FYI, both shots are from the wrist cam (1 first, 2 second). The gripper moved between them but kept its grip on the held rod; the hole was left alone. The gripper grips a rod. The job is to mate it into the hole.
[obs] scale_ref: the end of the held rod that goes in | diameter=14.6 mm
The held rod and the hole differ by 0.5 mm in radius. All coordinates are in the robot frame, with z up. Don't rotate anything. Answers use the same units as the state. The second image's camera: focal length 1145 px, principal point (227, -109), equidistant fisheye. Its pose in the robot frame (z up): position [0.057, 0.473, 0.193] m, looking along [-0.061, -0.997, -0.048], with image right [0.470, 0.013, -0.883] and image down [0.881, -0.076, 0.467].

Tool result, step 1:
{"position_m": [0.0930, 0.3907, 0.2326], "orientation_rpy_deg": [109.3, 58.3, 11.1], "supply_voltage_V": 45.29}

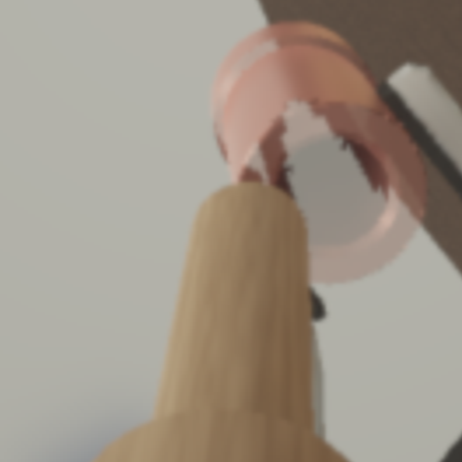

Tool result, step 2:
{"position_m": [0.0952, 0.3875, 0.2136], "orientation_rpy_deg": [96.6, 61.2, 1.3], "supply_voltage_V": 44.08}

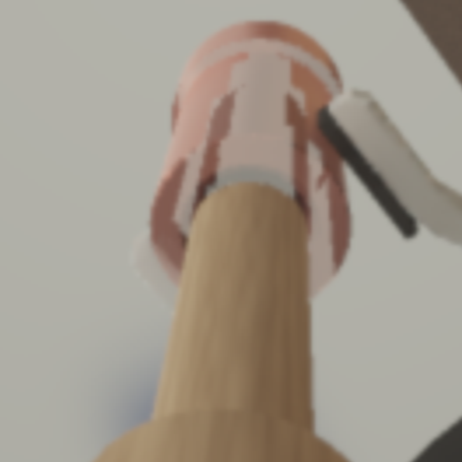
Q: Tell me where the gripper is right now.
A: [0.0952, 0.3875, 0.2136]

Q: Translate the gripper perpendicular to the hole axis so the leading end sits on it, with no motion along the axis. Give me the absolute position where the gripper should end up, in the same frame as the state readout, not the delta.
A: [0.0956, 0.3874, 0.2138]
